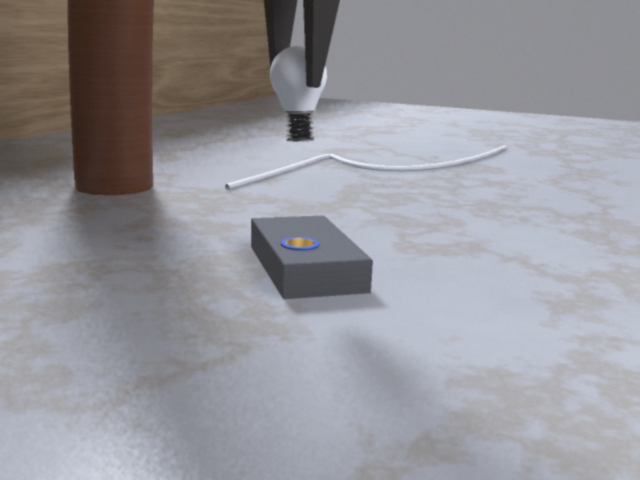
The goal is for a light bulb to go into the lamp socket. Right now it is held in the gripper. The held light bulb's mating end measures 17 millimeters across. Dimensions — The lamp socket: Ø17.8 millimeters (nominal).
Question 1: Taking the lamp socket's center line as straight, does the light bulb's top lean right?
No

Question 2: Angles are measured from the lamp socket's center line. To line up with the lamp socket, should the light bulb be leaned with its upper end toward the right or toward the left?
Its upper end should be leaned toward the right.

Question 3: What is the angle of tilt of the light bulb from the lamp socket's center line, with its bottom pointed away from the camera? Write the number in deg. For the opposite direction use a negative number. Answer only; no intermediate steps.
-5.3

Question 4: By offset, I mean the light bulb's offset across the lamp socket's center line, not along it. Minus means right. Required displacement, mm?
-1.7 mm

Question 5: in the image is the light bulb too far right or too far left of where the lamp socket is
too far left

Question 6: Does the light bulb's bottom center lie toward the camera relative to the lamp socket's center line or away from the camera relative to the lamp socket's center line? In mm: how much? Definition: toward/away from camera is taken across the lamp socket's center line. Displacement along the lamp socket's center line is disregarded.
Away, 1.6 mm
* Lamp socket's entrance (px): (300, 242)
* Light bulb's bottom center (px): (300, 140)
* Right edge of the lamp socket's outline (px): (315, 242)
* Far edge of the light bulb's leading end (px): (300, 140)
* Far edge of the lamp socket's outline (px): (300, 238)
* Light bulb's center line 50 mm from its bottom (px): (297, 50)
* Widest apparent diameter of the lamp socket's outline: 30 px
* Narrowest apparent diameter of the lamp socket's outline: 9 px
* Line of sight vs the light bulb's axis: 86.4°
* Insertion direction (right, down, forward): [-0.04, 0.96, 0.29]
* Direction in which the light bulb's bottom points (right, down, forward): [0.03, 0.98, 0.20]
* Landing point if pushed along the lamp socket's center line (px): (297, 241)
